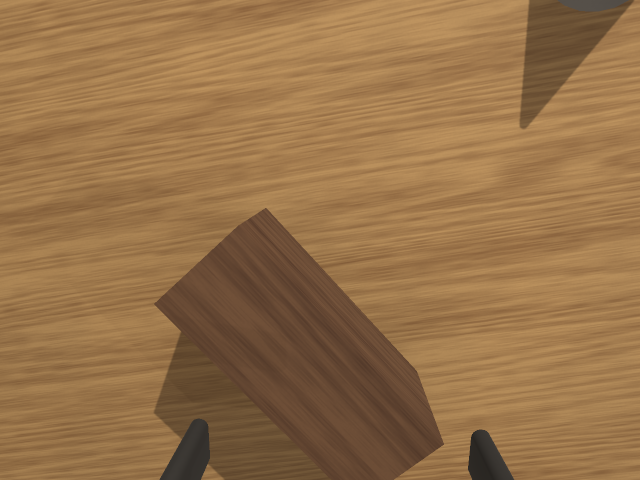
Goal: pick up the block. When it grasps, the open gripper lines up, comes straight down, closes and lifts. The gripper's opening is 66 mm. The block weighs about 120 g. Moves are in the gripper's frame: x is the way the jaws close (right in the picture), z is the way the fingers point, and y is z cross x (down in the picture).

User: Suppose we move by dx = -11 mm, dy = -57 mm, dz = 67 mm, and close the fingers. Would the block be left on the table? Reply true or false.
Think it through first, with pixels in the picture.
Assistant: Open fingertips: [230, 196] and [395, 198]
Their height above the table: 12 mm
Way in: clear.
The fingers overlap it by 35 mm from their tips.
They only catch its edge, so the first finger pushes it aside.
Answer: true

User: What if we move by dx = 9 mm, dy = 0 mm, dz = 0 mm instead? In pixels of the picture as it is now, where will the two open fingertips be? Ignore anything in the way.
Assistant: [244, 440] and [504, 451]

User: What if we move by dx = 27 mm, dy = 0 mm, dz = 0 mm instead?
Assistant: [312, 443] and [576, 454]

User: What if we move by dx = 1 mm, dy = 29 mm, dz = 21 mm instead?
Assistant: [239, 470] and [441, 479]

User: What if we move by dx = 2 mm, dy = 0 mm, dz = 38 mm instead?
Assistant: [250, 362] and [436, 368]

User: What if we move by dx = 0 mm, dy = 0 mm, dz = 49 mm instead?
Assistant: [252, 348] and [425, 353]

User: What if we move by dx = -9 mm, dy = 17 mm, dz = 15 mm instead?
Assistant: [200, 449] and [415, 458]

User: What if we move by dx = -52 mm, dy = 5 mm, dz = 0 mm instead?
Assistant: [20, 447] and [263, 458]
